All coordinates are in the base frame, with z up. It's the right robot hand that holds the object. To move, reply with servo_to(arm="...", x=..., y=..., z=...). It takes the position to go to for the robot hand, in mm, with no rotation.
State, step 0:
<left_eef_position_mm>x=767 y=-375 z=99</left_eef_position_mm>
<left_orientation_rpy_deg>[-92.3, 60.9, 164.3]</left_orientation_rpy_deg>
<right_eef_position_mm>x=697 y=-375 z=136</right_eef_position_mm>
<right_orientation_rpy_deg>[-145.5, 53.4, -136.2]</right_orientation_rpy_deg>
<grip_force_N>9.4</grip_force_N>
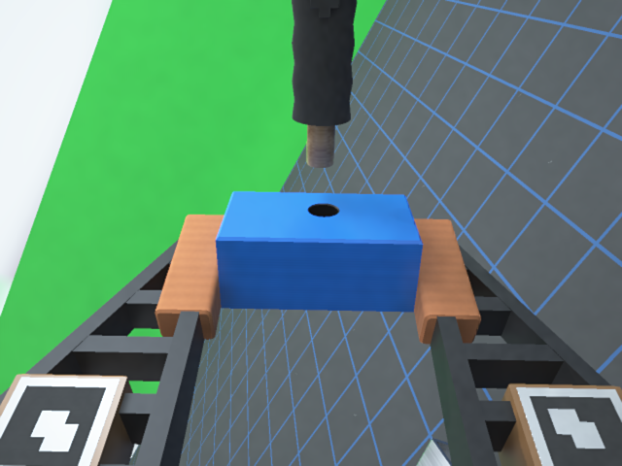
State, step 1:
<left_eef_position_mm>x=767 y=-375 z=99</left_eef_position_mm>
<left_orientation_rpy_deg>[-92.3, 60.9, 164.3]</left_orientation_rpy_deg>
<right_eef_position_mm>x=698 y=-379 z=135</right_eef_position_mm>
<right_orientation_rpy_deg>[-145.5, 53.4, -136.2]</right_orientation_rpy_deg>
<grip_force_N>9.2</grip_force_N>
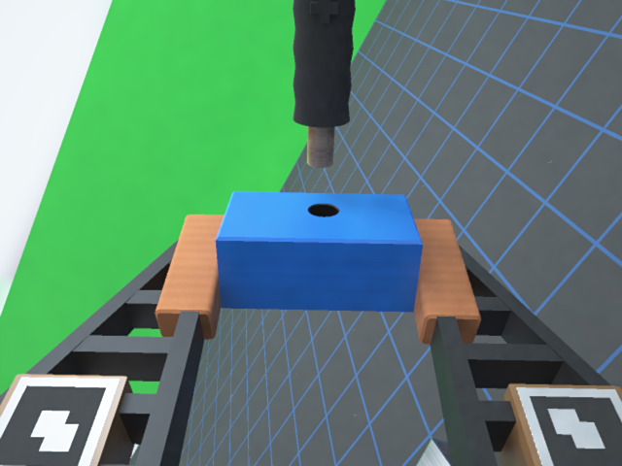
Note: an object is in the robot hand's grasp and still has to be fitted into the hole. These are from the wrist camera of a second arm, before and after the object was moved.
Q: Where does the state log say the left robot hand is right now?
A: x=767 y=-375 z=99
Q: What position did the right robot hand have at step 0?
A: x=697 y=-375 z=136
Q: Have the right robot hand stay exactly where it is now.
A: servo_to(arm="right", x=698, y=-379, z=135)
